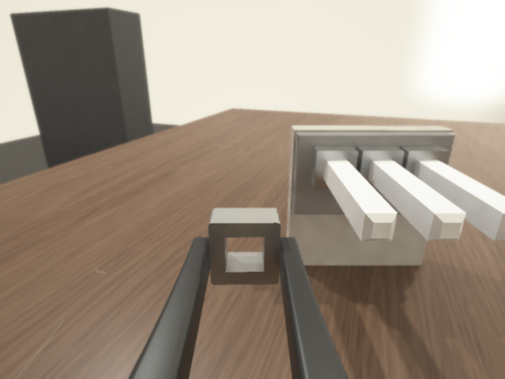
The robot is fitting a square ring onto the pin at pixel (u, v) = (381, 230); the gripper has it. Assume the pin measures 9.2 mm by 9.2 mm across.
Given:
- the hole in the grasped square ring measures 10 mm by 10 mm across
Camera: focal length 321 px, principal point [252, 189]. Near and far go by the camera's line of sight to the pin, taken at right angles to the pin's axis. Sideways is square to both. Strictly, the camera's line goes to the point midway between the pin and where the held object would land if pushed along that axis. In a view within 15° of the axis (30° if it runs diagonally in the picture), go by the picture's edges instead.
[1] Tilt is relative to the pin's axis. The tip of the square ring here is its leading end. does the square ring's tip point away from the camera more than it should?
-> yes
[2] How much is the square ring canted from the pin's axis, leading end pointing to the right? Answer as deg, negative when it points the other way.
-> -1.7
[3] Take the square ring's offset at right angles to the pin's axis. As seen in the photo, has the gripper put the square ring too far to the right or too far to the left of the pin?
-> It has put it too far to the left.
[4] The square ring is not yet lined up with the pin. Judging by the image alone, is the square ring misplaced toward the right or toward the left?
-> Toward the left
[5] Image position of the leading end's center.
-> [244, 236]
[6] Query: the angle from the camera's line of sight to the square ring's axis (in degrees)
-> 27.8°
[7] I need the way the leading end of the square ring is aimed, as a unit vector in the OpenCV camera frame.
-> [-0.02, -0.33, 0.94]
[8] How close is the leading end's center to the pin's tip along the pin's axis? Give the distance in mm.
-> 1.6 mm
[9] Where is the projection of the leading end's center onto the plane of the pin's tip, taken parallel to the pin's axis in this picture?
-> [245, 233]
